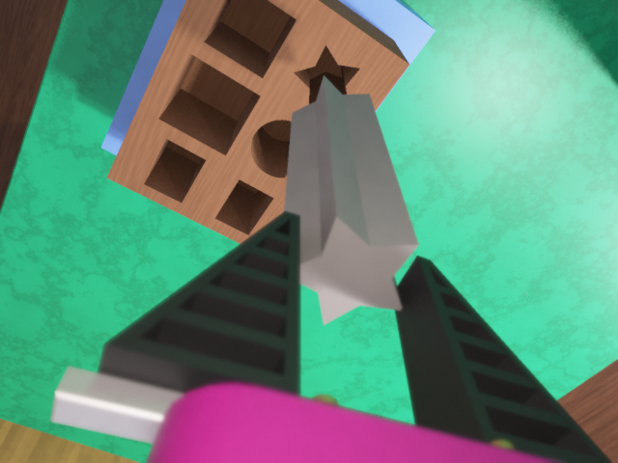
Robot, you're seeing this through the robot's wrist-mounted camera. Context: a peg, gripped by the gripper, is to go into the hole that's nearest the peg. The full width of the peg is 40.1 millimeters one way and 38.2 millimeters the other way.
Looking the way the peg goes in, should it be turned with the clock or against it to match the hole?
With it
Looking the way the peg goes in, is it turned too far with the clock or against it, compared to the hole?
Against it
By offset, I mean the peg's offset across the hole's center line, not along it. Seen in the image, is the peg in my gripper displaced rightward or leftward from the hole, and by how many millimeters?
Rightward, 1.1 mm
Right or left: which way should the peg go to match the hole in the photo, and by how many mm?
Left, 1.1 mm
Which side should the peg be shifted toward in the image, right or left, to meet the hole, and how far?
Left, 1.1 mm
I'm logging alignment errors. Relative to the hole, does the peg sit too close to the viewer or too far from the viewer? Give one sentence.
It sits too close to the viewer.
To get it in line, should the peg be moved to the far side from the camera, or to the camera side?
To the far side from the camera, 1.3 mm.
